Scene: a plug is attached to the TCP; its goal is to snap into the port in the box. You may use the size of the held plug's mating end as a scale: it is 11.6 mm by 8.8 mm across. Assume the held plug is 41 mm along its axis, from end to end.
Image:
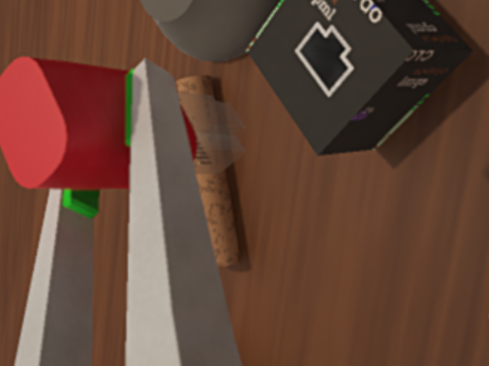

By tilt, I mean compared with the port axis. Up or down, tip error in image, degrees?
Down 6°
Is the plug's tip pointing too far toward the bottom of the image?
Yes
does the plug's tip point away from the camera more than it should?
yes
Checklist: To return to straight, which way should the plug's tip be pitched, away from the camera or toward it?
The tip should be pitched 13° toward the camera.
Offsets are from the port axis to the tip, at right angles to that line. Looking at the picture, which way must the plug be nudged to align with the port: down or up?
Up
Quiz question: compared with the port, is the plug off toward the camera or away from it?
Toward it
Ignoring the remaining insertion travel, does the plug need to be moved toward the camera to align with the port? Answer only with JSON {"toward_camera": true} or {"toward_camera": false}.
{"toward_camera": false}
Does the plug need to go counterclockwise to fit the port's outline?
Yes
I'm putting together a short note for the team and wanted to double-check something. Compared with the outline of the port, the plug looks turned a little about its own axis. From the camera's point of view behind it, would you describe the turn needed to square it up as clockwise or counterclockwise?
Counterclockwise
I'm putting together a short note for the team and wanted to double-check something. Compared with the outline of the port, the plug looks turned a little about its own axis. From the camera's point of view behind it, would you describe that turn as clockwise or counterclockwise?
Clockwise
